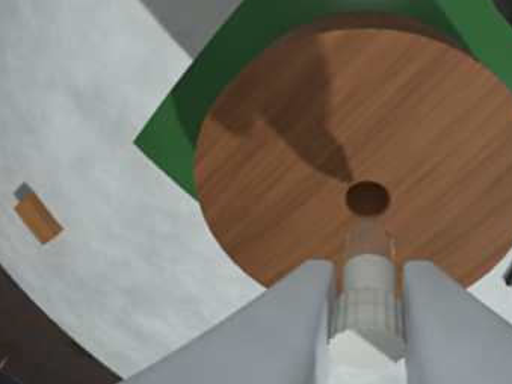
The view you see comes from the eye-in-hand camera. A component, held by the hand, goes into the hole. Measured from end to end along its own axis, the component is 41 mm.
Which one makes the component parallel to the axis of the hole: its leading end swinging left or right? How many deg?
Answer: Left, 1.4°
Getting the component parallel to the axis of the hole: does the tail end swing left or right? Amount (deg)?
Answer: Right, 1.4°
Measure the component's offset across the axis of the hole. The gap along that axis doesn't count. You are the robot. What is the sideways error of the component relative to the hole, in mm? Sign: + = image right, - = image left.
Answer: +1 mm
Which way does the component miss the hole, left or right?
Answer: right
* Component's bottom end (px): x=370, y=220
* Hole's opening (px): x=366, y=200
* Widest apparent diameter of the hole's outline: 44 px
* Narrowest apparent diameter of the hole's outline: 35 px
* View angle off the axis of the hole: 35.1°
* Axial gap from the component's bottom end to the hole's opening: 9 mm
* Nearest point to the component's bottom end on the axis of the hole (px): x=366, y=220
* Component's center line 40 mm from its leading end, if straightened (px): x=373, y=348
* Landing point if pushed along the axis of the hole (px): x=370, y=200
